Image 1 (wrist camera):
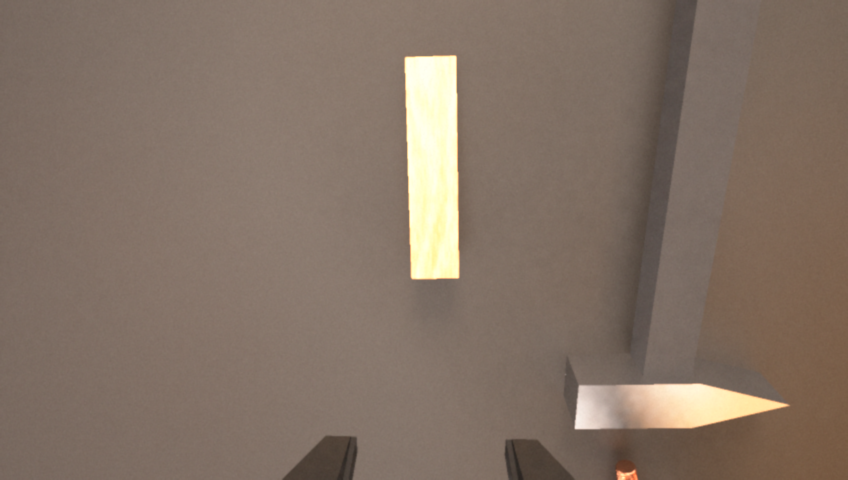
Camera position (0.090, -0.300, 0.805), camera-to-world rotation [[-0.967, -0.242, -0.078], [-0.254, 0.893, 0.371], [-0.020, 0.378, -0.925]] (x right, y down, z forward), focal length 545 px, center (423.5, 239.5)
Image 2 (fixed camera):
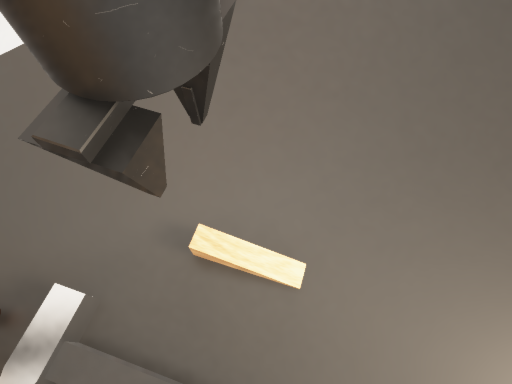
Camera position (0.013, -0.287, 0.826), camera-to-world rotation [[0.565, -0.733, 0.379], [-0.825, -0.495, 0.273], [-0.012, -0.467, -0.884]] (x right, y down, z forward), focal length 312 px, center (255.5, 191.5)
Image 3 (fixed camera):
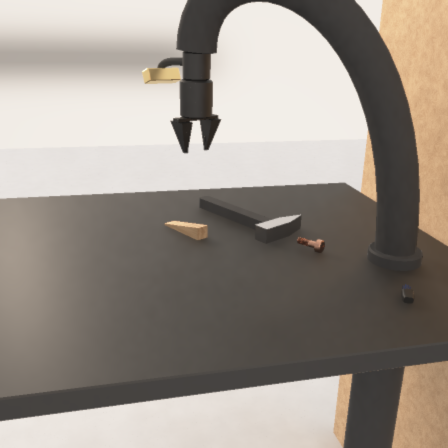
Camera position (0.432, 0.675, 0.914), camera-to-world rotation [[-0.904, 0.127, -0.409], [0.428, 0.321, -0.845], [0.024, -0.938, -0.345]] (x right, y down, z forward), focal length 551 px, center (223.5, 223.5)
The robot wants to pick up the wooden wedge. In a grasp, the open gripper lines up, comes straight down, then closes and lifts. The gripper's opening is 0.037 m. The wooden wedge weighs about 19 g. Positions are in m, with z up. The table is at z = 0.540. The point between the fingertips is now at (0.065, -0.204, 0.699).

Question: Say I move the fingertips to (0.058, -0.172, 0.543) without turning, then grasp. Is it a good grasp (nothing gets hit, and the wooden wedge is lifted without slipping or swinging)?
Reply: No

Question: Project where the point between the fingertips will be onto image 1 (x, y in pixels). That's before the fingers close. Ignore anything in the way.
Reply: (430, 282)

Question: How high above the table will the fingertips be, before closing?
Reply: 0.003 m

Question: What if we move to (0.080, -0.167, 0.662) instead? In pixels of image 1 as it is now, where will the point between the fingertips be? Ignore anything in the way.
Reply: (359, 439)

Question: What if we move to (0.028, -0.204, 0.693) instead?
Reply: (566, 460)
